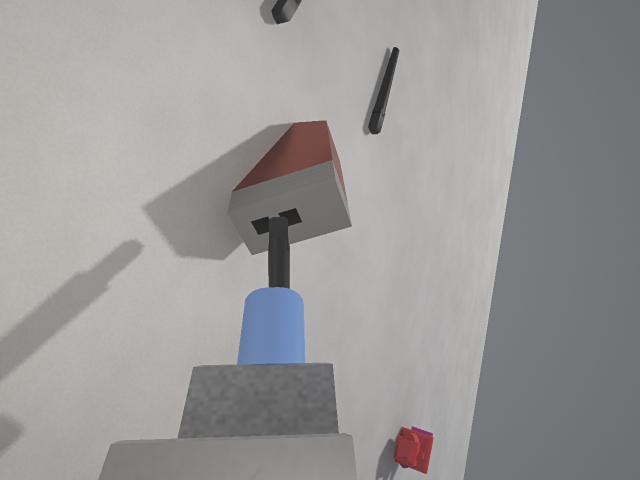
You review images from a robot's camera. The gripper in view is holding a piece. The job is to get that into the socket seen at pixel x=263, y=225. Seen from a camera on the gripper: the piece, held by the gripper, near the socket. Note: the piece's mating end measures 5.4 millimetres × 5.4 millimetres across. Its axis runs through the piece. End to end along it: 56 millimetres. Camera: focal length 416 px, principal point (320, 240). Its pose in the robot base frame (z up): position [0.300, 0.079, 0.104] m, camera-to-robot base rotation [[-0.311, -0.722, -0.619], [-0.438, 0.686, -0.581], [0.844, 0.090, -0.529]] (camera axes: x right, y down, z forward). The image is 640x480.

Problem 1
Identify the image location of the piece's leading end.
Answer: (278, 220)
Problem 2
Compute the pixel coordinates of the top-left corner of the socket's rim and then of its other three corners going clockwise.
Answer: (250, 221), (268, 216), (275, 230), (258, 235)
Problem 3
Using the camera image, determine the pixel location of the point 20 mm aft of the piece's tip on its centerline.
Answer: (279, 272)
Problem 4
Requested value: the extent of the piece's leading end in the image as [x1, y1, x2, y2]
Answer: [273, 216, 284, 224]
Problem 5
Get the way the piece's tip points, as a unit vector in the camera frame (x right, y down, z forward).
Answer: [-0.07, -0.73, 0.68]
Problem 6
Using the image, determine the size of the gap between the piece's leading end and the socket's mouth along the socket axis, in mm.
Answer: 10.0 mm
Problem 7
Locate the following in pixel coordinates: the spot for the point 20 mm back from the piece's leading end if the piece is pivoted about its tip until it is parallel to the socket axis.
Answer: (277, 266)
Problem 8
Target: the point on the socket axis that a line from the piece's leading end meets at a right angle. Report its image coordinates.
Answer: (261, 245)
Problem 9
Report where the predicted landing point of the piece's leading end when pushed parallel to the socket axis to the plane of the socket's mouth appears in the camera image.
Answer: (279, 201)
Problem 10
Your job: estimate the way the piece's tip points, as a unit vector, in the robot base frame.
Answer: [0.13, -0.86, -0.49]
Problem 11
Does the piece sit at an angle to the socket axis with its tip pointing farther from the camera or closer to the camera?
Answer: closer
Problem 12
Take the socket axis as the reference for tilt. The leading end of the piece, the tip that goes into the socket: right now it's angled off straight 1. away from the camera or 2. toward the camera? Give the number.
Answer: 2
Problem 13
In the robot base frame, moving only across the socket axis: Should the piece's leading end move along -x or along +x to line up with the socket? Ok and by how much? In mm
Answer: -x, 7.1 mm
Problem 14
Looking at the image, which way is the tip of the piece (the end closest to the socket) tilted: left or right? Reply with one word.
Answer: left
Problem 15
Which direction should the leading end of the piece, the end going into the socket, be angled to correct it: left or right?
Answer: right
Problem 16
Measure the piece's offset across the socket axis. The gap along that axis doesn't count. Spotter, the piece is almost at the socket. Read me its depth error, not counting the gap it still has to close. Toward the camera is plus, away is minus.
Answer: +10.1 mm
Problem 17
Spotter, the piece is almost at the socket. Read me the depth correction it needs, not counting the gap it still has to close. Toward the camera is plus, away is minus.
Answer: -10.1 mm
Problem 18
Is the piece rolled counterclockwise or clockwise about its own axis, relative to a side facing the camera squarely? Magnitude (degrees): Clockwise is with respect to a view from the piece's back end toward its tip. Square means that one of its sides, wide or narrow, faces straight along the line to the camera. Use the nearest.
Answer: counterclockwise, 1°
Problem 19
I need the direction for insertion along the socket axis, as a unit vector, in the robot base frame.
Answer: [0.00, -0.86, -0.51]
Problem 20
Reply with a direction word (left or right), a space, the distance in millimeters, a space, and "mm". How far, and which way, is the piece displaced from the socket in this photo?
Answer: right 4.8 mm
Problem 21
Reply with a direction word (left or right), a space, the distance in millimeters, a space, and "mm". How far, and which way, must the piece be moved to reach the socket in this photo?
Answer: left 4.8 mm
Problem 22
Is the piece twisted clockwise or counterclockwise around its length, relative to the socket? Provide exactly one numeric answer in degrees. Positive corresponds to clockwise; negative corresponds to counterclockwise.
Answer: 20
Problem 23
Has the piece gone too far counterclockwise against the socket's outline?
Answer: No
